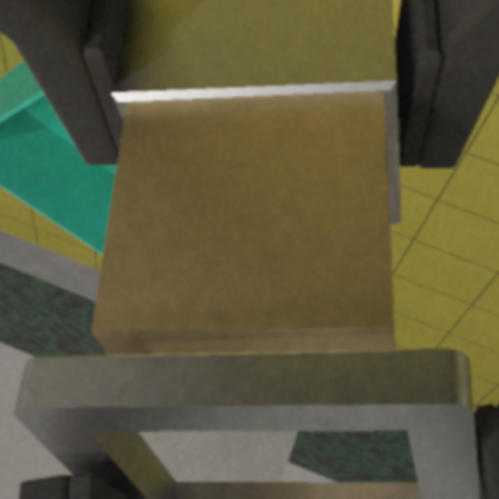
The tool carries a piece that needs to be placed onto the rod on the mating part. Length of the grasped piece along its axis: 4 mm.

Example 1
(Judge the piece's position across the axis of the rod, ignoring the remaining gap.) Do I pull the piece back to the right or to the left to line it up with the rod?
left
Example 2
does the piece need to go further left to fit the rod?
yes
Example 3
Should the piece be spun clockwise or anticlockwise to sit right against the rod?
clockwise
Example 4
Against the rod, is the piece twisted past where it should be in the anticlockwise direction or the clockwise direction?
anticlockwise
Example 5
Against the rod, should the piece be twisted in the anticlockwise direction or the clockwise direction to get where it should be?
clockwise
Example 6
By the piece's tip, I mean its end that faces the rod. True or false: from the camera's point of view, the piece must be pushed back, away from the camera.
False
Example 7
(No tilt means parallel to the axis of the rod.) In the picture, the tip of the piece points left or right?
right
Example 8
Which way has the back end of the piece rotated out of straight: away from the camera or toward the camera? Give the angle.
Toward the camera, 3°
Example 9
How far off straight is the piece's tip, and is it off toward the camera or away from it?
3°, away from the camera
